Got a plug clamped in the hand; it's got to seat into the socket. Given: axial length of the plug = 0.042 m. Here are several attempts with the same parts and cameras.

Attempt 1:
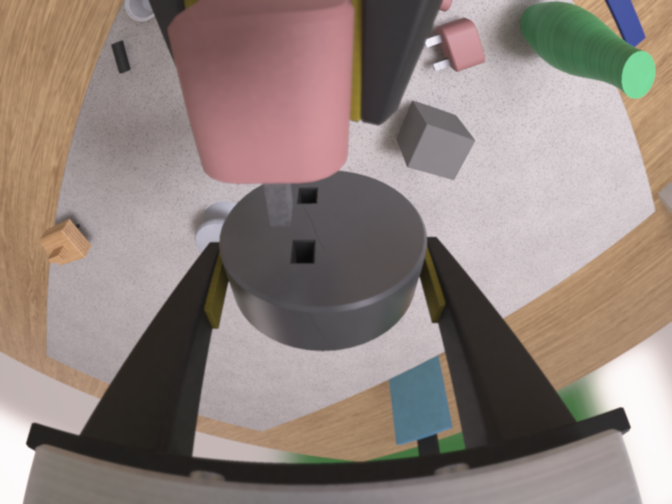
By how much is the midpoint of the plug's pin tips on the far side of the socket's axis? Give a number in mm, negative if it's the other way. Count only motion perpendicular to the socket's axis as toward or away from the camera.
-1.2
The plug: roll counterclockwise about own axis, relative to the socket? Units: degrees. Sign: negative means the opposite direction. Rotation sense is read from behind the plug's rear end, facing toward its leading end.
-0.4
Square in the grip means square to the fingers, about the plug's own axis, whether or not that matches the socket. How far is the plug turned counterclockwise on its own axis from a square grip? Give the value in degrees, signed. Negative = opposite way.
+26.9
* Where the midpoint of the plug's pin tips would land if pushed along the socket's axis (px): (291,225)

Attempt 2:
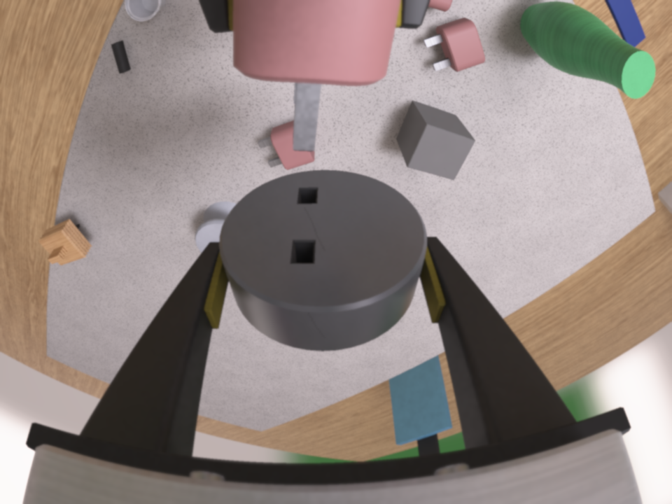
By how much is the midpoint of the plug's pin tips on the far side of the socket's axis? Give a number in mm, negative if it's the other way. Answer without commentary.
+3.1
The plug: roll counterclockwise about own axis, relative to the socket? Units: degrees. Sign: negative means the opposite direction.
+4.6
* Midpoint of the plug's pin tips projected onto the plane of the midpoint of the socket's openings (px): (307,213)

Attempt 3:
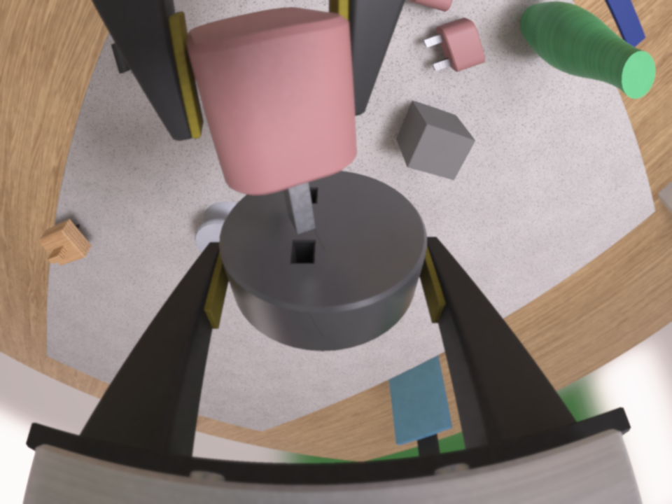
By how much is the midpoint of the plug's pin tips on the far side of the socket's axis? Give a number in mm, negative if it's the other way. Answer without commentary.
+0.5
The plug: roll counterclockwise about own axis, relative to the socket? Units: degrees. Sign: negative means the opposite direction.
+22.7
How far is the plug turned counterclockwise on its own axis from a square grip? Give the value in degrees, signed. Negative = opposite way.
+9.2
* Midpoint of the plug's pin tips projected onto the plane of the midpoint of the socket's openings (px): (289,220)

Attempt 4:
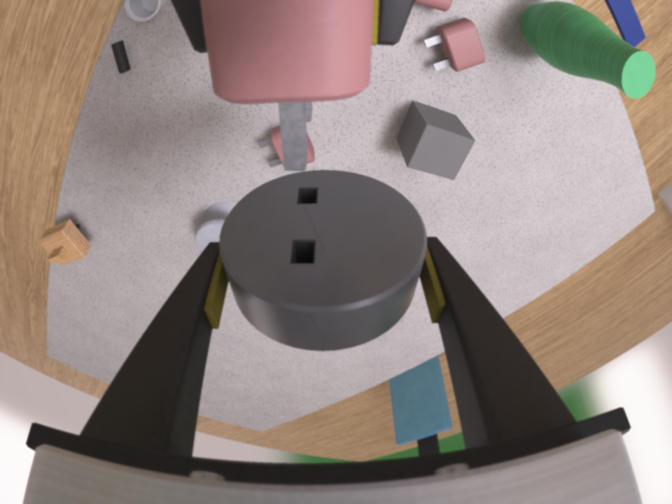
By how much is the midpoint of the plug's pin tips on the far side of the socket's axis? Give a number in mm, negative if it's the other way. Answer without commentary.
0.0
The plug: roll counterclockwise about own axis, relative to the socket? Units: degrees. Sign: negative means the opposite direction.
0.0
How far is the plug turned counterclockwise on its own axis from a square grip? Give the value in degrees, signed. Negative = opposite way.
0.0
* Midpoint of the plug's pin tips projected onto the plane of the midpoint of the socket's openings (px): (305,220)

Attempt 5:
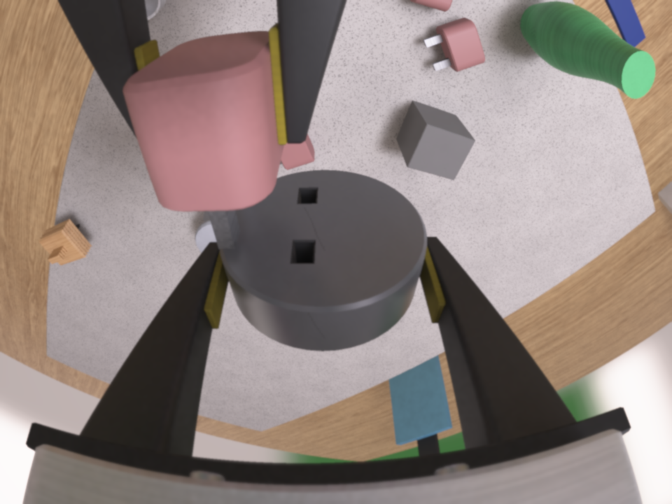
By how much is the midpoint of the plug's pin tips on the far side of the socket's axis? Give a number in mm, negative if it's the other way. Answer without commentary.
+5.7
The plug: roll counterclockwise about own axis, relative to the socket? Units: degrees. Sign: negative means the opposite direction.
0.0
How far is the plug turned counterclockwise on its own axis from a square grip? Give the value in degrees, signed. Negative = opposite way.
0.0
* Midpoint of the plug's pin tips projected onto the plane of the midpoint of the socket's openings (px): (239,216)

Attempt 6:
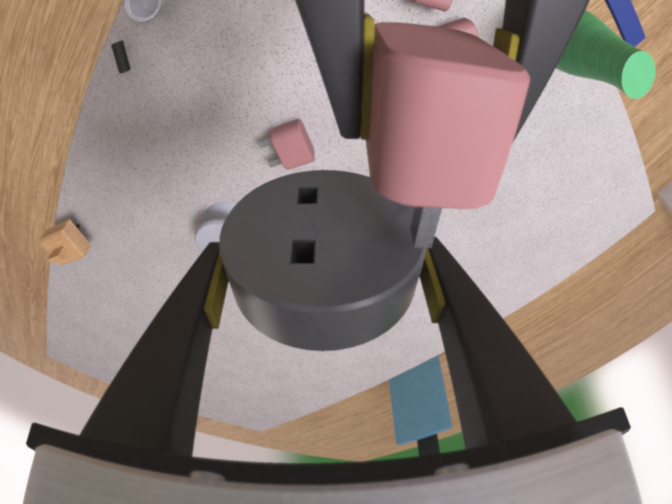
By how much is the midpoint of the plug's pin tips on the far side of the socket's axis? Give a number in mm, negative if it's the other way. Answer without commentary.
+2.9
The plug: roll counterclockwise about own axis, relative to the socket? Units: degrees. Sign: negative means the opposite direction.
-1.5
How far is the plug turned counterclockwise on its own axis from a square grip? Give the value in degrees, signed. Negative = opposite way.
-1.5
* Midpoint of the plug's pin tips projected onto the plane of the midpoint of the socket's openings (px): (411,220)

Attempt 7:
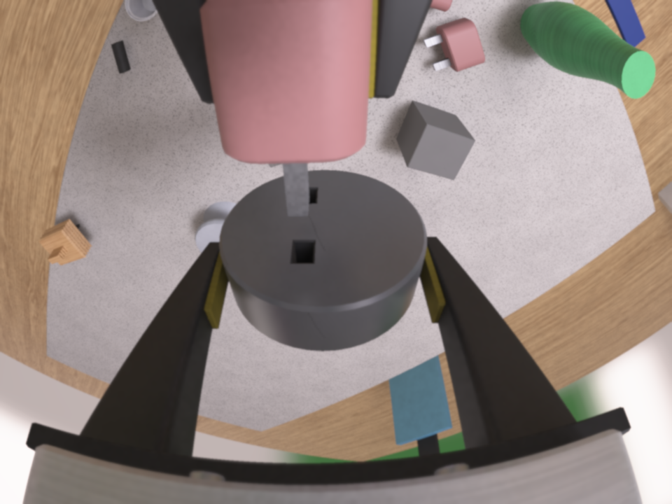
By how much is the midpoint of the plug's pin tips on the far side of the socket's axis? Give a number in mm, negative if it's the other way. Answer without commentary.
-0.1
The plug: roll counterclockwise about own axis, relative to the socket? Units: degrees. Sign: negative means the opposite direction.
0.0
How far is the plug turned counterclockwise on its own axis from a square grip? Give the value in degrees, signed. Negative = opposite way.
0.0
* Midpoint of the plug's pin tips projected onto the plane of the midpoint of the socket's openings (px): (305,221)

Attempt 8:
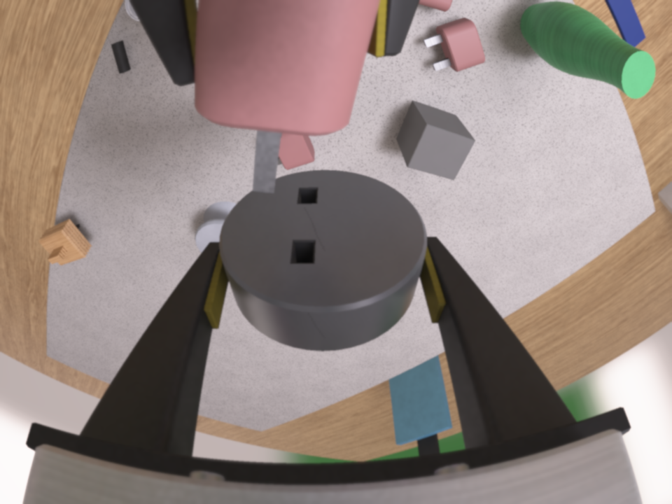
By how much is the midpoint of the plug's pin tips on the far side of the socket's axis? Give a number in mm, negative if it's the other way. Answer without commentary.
-0.9
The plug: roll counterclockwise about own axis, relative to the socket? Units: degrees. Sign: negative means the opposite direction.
+2.8
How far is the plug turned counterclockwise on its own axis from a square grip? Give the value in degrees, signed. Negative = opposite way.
-19.0
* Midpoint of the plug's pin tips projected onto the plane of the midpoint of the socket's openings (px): (278,225)
